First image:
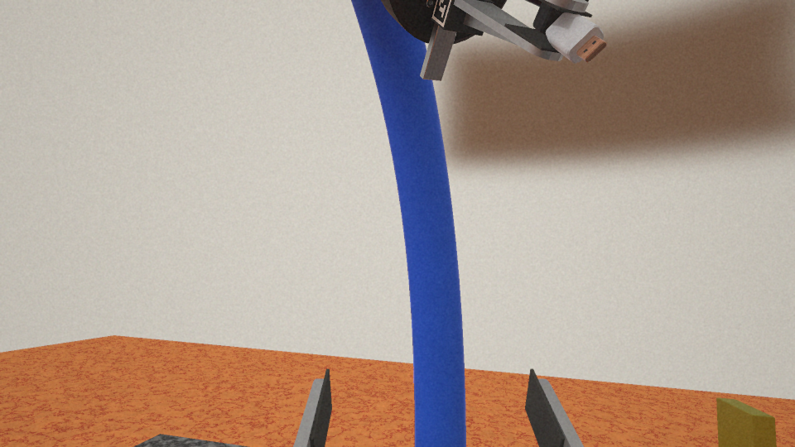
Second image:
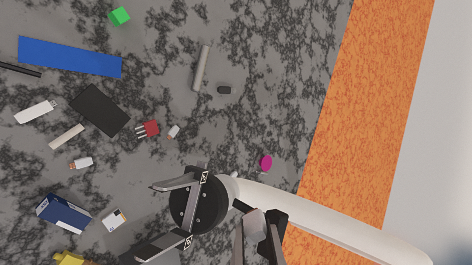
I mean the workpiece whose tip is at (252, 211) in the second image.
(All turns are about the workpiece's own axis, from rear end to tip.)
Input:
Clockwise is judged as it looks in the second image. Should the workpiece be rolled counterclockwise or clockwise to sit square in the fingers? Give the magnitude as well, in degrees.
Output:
28 degrees clockwise
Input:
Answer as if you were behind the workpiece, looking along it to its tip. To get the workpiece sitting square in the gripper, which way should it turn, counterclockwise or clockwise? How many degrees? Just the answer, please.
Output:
28 degrees clockwise
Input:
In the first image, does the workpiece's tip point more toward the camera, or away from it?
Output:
toward
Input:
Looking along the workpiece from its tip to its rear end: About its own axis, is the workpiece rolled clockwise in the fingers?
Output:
yes
